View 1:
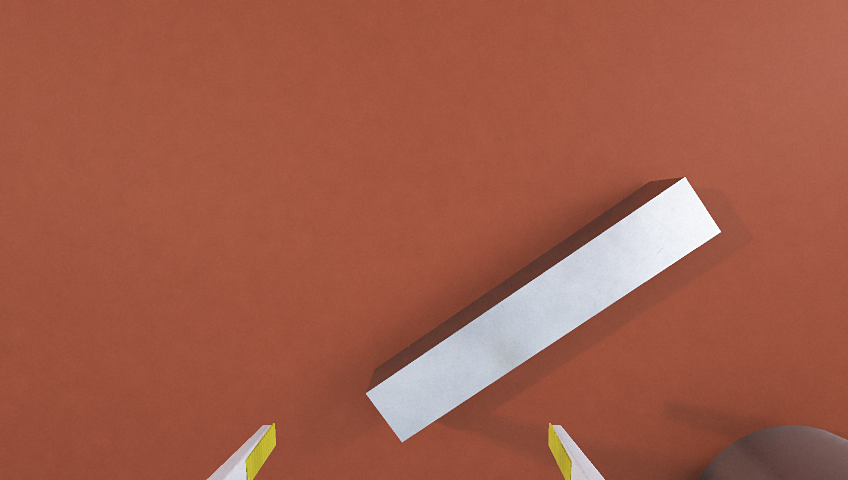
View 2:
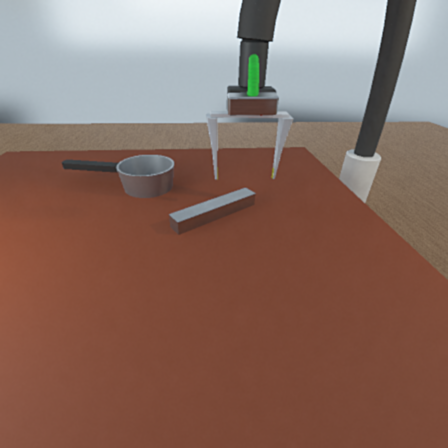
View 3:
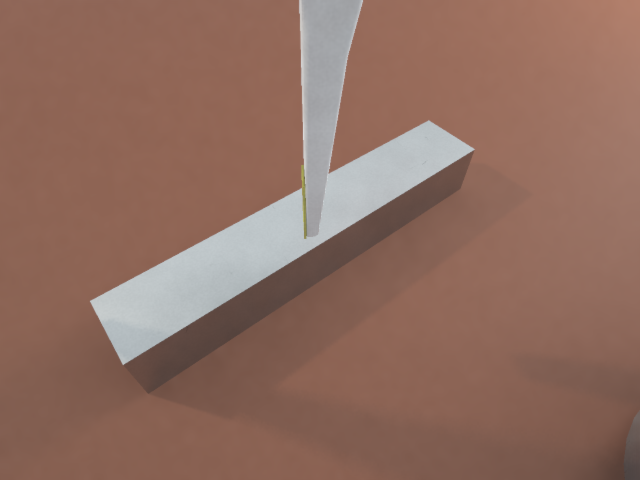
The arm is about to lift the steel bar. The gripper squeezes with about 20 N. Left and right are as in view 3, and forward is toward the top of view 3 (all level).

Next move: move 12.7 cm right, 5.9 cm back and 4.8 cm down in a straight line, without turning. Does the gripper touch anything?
Yes
